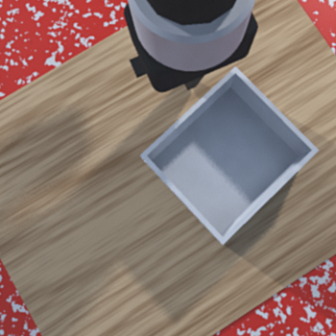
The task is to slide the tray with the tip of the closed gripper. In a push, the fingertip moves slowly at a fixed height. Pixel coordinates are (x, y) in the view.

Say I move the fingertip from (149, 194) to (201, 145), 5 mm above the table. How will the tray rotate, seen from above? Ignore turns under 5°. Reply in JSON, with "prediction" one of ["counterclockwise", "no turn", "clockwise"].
{"prediction": "clockwise"}
